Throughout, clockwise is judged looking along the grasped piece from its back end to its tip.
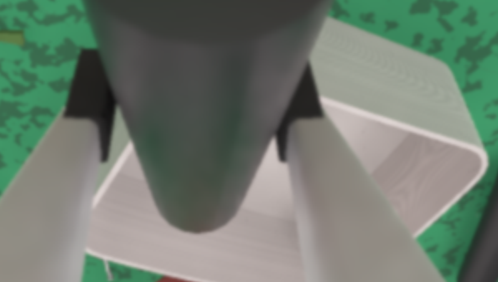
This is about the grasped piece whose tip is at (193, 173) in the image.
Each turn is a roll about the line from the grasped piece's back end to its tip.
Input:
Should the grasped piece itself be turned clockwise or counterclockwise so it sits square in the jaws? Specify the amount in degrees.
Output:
16.7° clockwise

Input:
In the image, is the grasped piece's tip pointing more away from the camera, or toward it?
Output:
away
